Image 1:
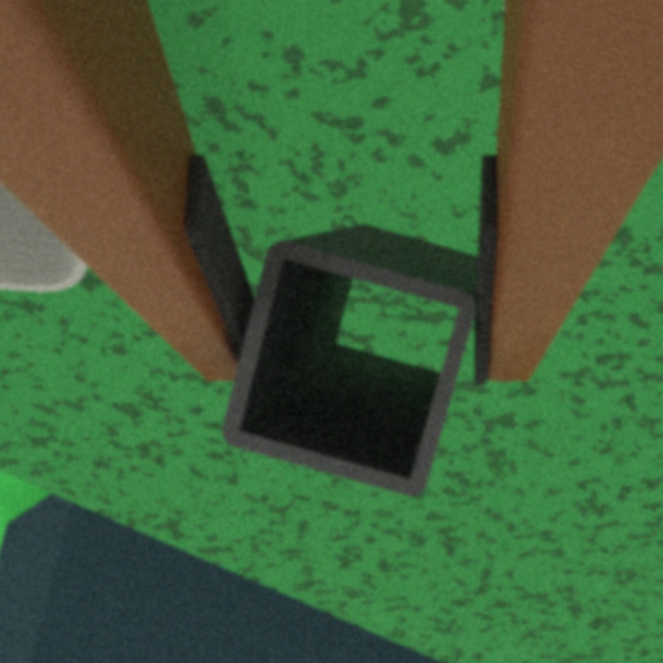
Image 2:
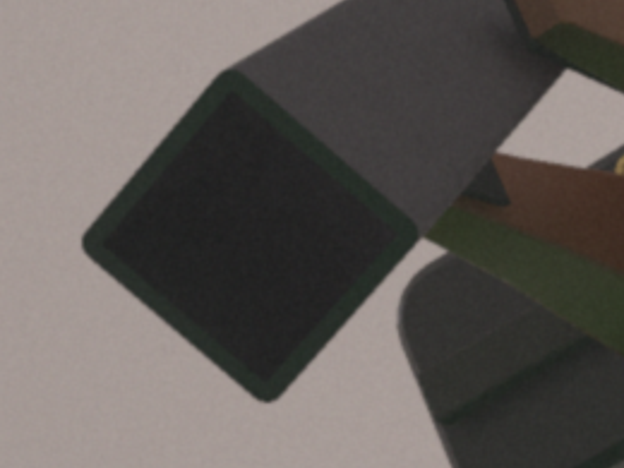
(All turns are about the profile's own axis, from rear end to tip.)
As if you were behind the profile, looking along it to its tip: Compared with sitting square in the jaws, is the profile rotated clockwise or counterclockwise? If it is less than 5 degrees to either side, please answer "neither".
Clockwise
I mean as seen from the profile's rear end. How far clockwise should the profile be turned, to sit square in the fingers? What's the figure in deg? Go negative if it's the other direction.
-16
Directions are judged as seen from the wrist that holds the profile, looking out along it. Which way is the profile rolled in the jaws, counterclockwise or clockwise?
Clockwise
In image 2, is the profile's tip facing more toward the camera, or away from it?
Toward
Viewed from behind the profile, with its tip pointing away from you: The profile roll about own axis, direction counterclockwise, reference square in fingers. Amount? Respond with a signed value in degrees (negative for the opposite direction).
-16
